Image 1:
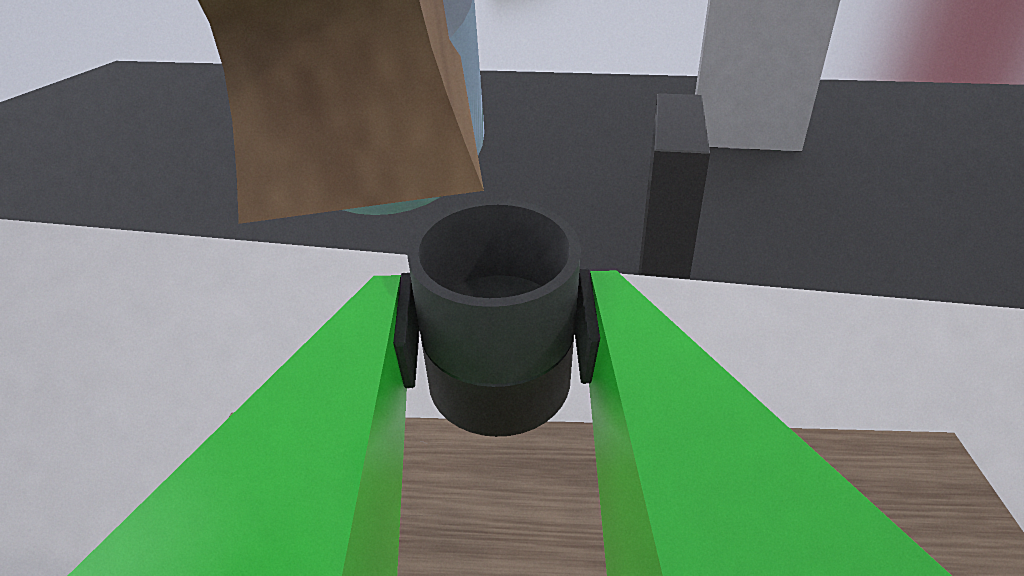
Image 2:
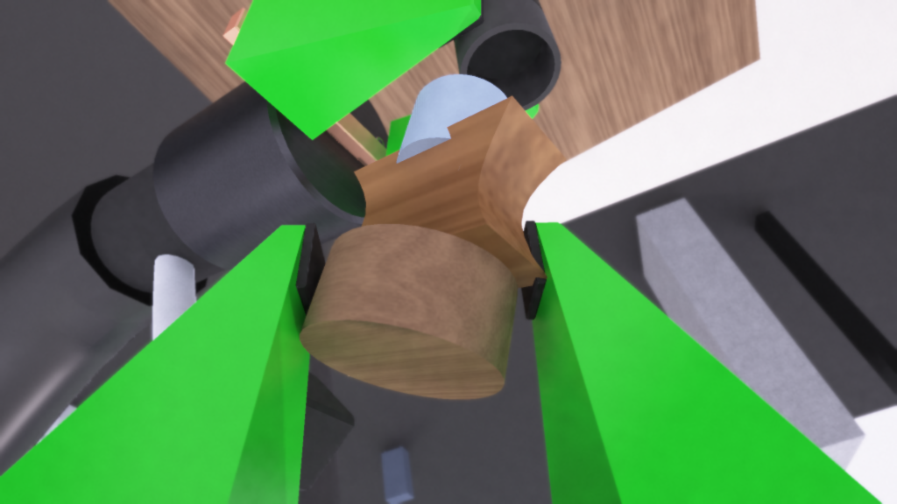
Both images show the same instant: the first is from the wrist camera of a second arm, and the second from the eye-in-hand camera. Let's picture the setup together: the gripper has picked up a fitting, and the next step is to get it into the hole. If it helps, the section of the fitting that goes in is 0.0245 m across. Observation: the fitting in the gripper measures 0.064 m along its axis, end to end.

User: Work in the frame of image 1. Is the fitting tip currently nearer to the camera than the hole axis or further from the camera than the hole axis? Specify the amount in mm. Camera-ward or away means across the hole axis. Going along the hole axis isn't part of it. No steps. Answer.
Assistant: Nearer, 8.8 mm
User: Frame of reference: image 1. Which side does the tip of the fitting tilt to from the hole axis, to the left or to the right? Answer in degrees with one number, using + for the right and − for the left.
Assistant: 3
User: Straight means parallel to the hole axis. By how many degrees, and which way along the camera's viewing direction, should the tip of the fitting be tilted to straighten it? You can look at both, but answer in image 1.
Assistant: 18° toward the camera
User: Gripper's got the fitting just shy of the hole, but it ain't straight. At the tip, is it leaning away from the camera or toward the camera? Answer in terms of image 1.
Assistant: Away
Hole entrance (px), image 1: [494, 247]
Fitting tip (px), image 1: [387, 139]
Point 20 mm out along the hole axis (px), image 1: [489, 136]
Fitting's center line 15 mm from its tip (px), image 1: [358, 36]
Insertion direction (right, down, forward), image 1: [0.01, 0.75, 0.67]
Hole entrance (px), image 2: [510, 72]
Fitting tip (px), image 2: [465, 113]
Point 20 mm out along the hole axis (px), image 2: [522, 114]
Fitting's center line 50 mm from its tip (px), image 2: [418, 295]
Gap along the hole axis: 25.3 mm
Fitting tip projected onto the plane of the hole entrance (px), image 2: [456, 58]
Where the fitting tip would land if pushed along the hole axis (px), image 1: [412, 290]
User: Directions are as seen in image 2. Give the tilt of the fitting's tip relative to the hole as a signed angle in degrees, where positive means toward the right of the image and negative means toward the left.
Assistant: +18°
